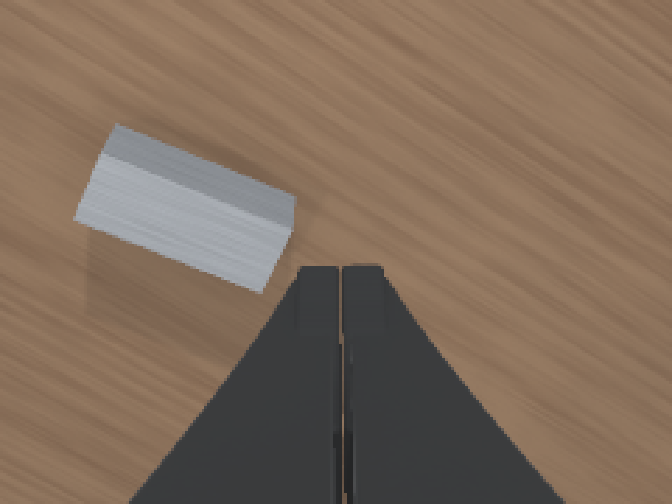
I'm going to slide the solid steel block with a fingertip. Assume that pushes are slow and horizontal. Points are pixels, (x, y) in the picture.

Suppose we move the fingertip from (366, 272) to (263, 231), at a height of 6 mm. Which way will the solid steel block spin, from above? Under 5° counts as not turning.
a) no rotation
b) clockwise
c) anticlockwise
a

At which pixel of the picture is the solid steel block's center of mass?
(187, 207)
